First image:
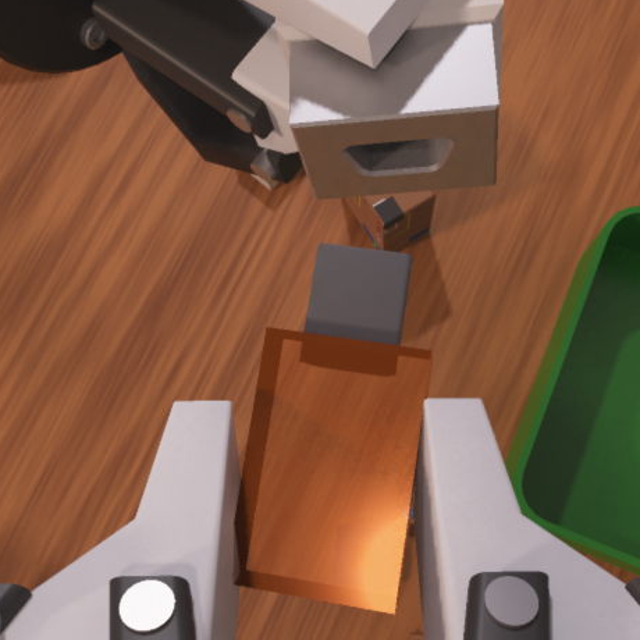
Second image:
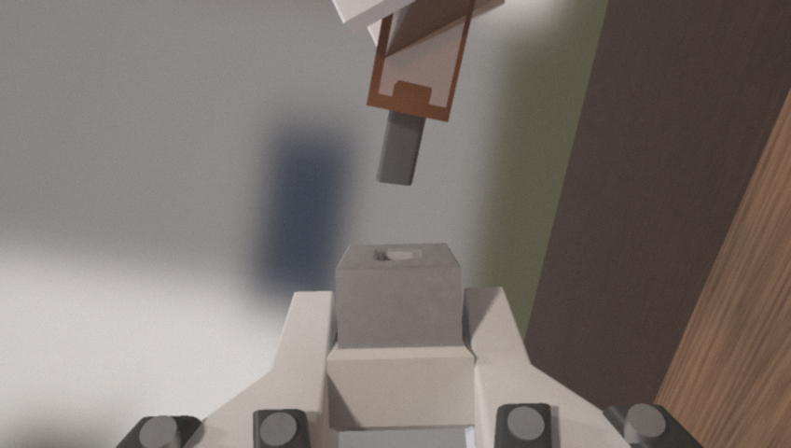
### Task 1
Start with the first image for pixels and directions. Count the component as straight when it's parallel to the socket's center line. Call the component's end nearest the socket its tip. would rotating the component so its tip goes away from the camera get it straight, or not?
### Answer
yes
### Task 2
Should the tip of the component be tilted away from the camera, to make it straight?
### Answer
Yes
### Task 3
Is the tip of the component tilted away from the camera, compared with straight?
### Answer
No
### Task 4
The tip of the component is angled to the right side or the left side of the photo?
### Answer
It is angled to the right side.
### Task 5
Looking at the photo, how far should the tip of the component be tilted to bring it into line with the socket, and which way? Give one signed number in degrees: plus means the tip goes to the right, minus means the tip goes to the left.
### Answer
-10°
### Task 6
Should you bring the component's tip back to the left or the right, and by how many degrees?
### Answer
The left, 10°
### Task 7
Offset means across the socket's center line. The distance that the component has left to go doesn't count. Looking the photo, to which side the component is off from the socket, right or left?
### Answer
Left
